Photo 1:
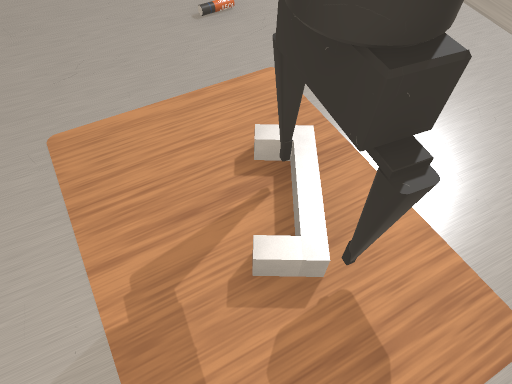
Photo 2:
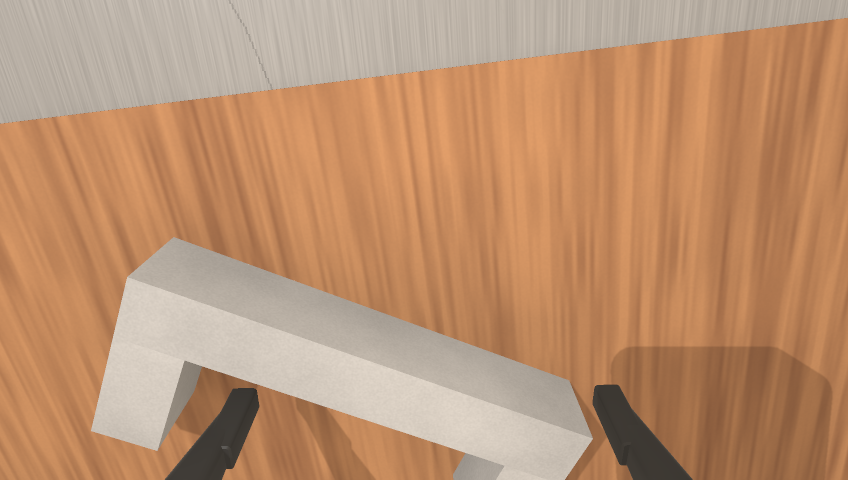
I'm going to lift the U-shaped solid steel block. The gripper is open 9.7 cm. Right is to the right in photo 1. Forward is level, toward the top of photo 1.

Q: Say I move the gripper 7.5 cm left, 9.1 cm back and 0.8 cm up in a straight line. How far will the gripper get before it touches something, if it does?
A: All the way
